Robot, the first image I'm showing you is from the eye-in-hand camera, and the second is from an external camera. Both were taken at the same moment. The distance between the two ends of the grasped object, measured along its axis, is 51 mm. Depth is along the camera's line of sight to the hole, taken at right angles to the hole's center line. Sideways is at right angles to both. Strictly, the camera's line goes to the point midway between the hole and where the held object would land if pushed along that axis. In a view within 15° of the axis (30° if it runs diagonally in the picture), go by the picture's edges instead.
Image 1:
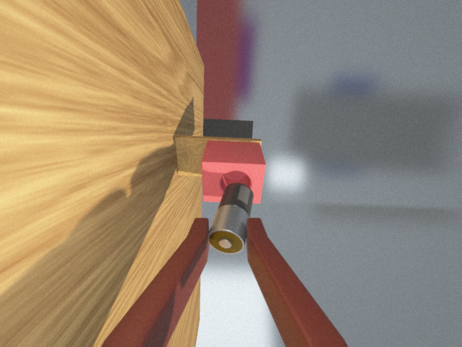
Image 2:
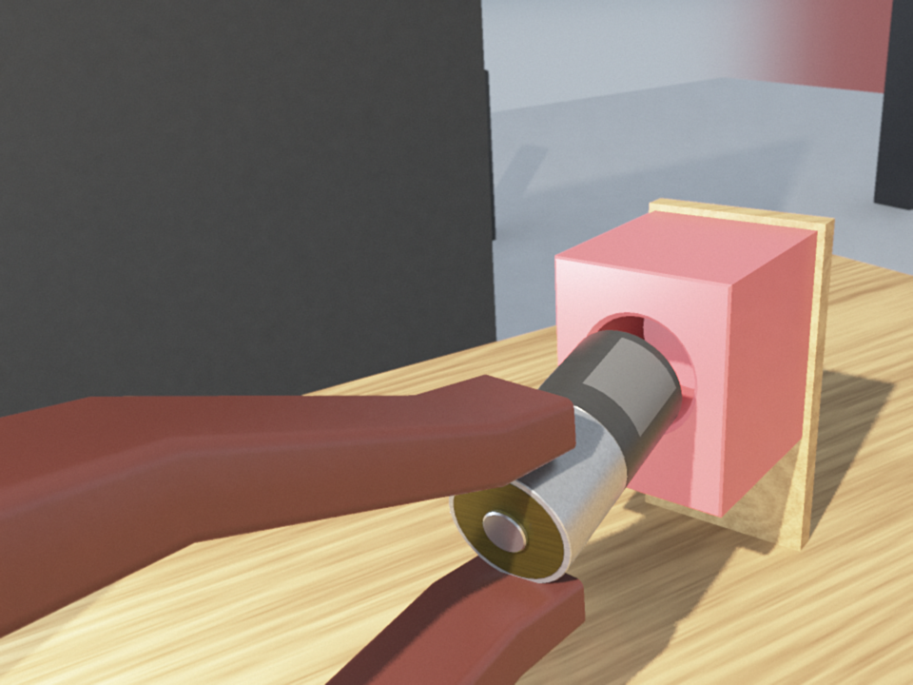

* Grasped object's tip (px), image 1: (238, 194)
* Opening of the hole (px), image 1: (235, 184)
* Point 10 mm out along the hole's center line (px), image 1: (235, 191)
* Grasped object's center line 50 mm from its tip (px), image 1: (225, 242)
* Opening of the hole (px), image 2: (636, 375)
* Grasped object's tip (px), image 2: (625, 381)
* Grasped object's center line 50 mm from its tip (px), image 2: (506, 529)
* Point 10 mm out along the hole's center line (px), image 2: (613, 390)
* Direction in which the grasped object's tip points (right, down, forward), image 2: [0.54, -0.51, 0.67]
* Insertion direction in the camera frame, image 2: [0.63, -0.32, 0.71]
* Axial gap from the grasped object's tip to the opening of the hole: 10.2 mm
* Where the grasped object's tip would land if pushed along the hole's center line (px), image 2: (649, 365)
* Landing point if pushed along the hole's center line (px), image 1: (238, 187)
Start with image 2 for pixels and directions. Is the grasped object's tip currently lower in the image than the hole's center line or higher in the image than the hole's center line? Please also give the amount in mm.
Higher, 0.2 mm
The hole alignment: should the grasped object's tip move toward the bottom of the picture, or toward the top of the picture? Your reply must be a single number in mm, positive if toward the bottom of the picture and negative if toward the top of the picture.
0.2
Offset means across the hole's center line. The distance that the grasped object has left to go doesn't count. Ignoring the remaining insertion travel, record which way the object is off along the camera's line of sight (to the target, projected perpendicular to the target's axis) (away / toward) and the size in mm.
Toward, 4.3 mm
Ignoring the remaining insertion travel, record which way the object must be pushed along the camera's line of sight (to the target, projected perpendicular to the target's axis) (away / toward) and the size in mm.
Away, 4.3 mm
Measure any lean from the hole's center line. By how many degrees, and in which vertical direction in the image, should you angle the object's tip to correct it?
12° down
